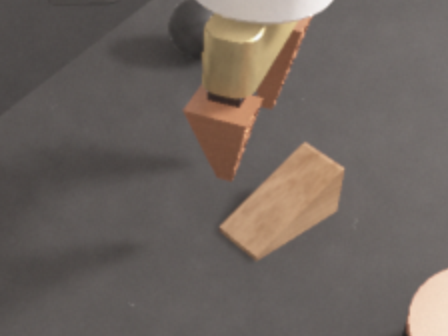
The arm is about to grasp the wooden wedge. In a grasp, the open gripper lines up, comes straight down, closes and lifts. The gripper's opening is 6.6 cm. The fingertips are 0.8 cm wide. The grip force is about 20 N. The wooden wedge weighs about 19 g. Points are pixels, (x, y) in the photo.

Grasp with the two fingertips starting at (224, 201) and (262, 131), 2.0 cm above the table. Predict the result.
The fingers miss it, and close on air.
